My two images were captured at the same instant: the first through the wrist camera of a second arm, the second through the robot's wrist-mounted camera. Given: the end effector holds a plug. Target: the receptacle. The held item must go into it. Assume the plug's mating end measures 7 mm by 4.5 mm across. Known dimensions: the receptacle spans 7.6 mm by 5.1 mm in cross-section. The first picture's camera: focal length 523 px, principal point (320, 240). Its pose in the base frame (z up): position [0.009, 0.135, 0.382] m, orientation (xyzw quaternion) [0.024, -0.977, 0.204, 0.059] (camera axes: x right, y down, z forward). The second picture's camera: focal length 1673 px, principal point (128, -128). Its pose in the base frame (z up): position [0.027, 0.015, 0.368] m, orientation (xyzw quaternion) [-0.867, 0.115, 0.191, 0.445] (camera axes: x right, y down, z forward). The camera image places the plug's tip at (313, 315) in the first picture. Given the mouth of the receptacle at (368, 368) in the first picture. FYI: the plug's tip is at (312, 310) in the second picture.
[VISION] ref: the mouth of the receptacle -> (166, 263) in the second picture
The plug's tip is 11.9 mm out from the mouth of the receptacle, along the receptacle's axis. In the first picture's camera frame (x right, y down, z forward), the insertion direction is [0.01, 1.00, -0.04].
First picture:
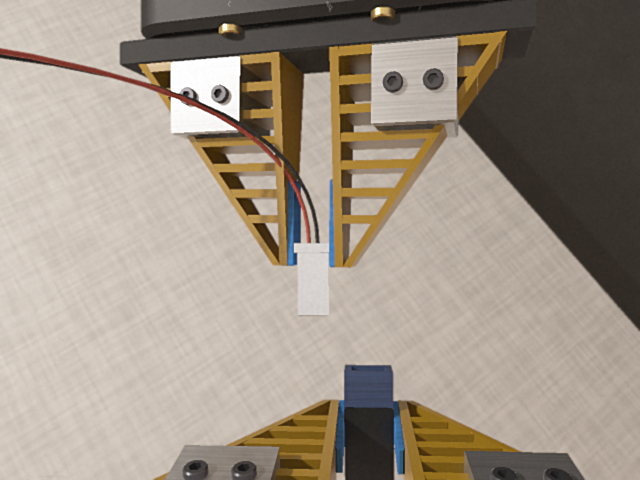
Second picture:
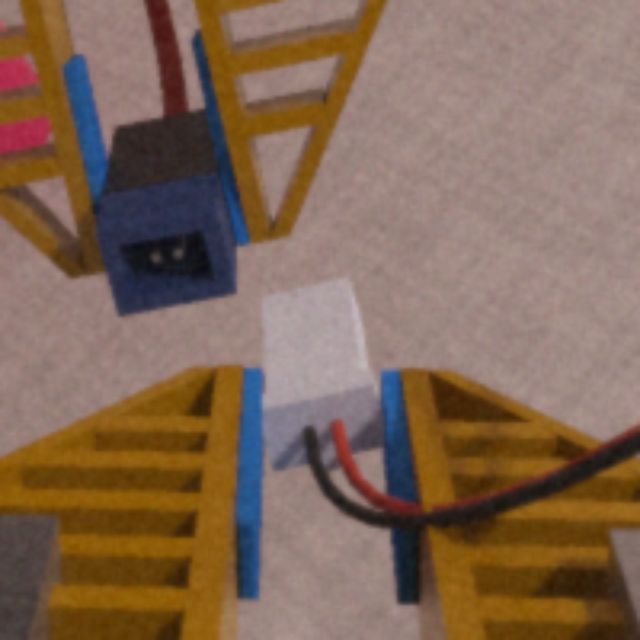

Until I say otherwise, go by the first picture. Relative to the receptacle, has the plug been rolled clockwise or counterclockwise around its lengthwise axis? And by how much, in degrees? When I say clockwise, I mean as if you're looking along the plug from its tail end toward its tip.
3 deg counterclockwise
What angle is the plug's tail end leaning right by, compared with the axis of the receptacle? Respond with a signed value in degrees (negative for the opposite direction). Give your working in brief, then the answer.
Tip at (313, 315)
10 mm back along its center line: (313, 271)
If it were straight, that would be at (313, 271)
The difference has a component of 0.0 px left
At about 4.33 px/mm, that's 0.0 / 4.33 = 0.0 mm
Its tail end leans asin(0.0 / 10) = 0° that way
=> 0
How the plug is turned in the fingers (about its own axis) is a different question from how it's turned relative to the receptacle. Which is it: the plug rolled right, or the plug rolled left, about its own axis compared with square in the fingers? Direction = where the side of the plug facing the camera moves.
Right
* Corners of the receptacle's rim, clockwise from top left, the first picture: (351, 366), (384, 366), (385, 371), (351, 370)
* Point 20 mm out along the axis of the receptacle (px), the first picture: (367, 279)
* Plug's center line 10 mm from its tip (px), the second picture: (318, 378)
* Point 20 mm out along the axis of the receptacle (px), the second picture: (156, 389)
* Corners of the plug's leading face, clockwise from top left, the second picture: (262, 295), (347, 275), (362, 324), (277, 344)
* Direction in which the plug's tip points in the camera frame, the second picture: [0.06, -0.25, 0.97]
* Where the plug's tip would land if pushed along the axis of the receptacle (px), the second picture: (306, 240)
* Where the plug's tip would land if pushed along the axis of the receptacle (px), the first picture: (314, 367)
